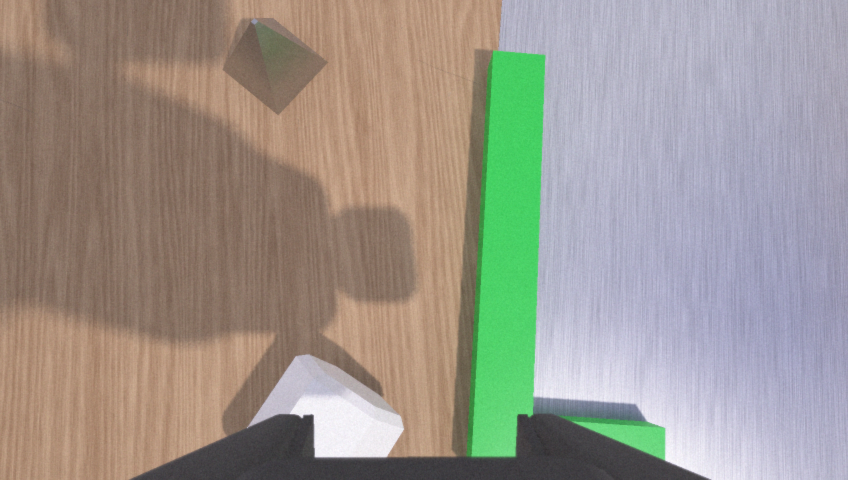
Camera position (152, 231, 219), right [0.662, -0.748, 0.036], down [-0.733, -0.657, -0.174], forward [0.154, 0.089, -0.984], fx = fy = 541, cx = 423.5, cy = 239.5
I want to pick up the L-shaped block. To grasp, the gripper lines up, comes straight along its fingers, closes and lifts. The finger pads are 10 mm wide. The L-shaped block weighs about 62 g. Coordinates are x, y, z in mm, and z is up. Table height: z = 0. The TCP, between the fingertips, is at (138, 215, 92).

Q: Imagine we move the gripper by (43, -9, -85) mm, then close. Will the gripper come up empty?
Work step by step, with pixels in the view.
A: Open fingertips: (444, 325) and (559, 325)
Their height above the table: 7 mm
Way in: clear.
The fingers overlap it by 10 mm from their tips.
Width at the pads: 21 mm
Once gripped, the pads press on it head-on.
Weight: about 62 g
Center of mass: (525, 296)
The pads can hold that.
Answer: No.
